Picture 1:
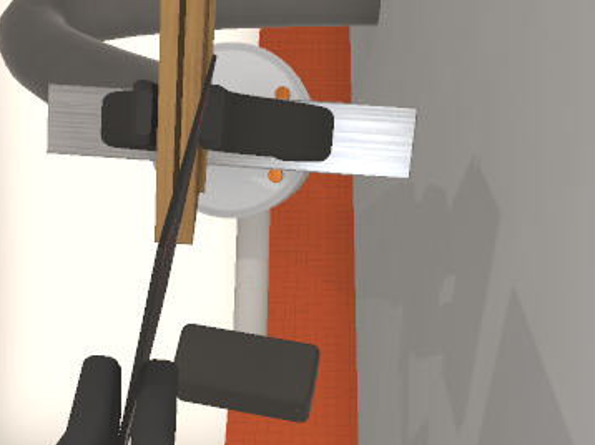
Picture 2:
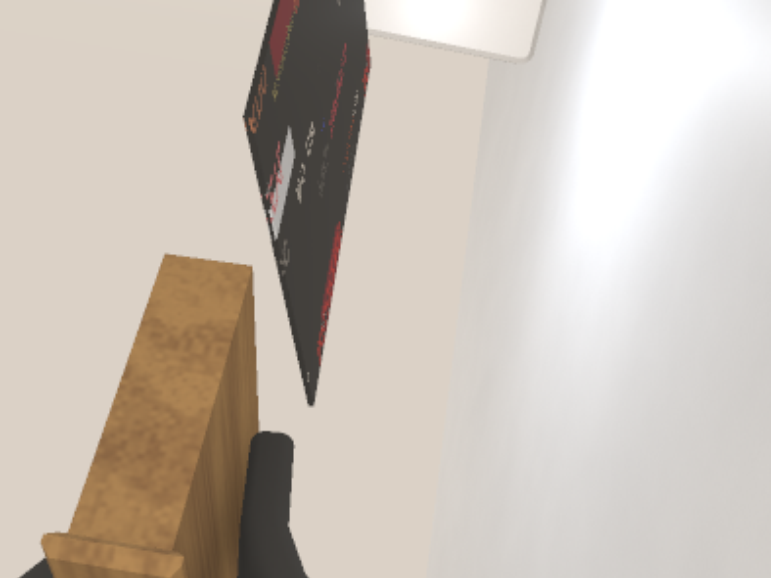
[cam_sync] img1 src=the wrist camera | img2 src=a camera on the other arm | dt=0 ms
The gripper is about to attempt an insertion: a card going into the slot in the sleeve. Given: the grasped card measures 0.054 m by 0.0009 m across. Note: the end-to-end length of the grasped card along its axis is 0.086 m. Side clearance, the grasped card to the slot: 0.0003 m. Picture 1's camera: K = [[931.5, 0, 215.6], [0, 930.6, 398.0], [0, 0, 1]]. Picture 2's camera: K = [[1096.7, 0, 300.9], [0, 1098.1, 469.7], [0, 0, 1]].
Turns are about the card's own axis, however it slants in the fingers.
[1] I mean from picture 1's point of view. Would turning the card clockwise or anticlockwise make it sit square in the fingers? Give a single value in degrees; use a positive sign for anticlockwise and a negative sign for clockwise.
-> 9
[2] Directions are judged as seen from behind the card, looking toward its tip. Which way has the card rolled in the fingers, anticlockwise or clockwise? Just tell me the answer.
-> Clockwise
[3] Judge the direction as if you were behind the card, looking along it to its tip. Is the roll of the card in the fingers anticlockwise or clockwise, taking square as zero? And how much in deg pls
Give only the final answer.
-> 9° clockwise
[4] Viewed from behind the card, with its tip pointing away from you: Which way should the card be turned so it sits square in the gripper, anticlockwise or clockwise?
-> Anticlockwise
